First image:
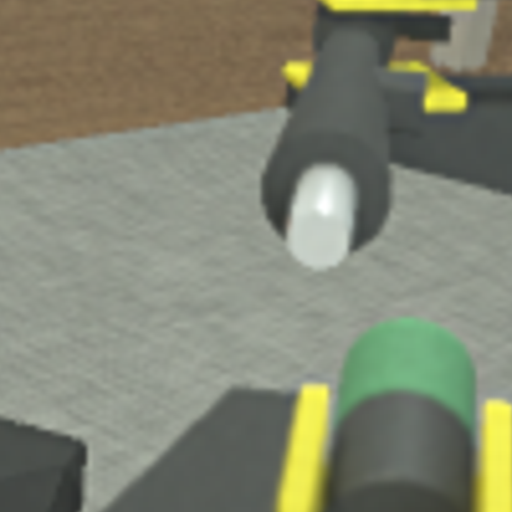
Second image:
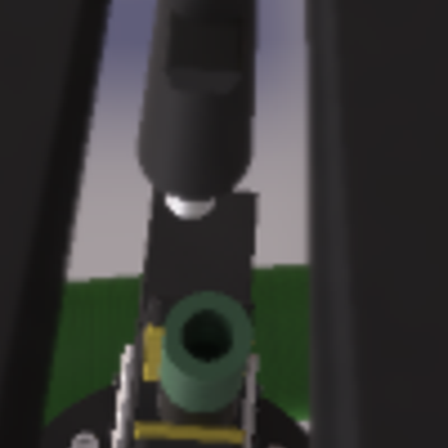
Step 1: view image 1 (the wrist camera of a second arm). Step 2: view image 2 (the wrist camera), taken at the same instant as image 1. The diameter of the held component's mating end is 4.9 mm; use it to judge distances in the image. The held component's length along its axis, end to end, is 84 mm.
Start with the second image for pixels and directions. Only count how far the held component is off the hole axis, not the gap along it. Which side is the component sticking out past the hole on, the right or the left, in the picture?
left
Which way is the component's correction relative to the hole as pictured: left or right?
Right
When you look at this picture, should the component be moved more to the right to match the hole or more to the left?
right
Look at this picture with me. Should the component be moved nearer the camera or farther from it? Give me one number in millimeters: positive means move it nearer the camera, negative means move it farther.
+7.7 mm
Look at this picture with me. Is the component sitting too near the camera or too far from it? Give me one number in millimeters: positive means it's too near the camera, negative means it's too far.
-7.7 mm
